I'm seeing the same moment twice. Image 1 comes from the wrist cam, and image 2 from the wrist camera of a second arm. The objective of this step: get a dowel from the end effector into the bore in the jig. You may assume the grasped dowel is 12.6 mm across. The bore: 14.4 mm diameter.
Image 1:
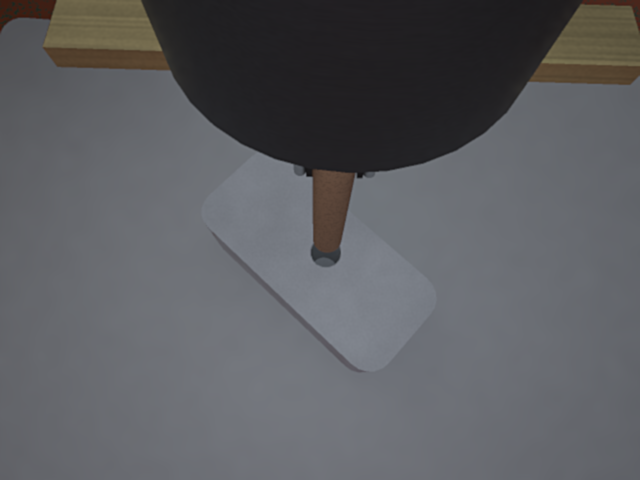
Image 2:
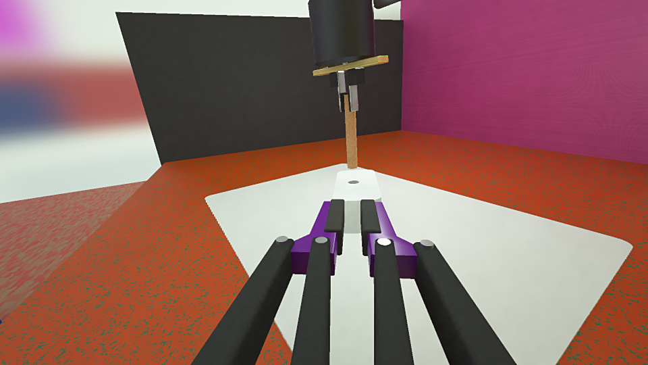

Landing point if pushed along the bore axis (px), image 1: (325, 250)
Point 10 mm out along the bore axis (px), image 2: (353, 174)
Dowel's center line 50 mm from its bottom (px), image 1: (331, 193)
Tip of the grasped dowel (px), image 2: (352, 167)
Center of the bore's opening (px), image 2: (353, 181)
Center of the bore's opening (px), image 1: (325, 252)
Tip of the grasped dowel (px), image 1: (327, 238)
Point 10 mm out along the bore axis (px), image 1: (326, 246)
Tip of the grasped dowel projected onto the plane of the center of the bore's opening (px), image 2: (353, 182)
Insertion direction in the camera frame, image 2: [0.07, 0.94, 0.33]
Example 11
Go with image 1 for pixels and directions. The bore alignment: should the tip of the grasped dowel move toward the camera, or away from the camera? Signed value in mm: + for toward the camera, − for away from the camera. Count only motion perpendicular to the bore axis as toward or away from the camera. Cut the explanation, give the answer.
0.7
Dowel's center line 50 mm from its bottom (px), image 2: (350, 127)
